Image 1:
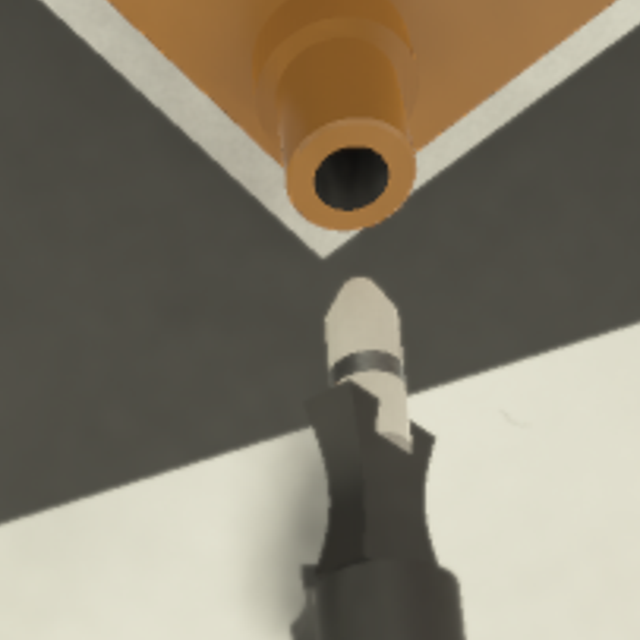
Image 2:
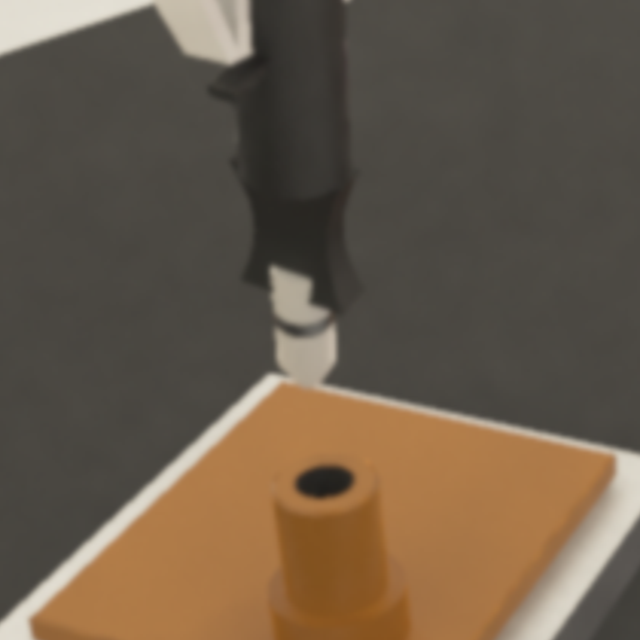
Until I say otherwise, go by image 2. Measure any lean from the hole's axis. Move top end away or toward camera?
away

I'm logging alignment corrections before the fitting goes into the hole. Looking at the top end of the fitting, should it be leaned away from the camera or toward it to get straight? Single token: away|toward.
away

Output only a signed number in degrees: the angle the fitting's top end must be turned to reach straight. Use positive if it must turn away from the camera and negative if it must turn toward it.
13

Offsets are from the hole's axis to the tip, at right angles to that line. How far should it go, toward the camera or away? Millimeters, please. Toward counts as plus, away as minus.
-1.3 mm

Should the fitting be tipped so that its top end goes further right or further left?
left

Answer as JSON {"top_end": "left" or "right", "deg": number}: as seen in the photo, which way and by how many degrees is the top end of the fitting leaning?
{"top_end": "right", "deg": 2}
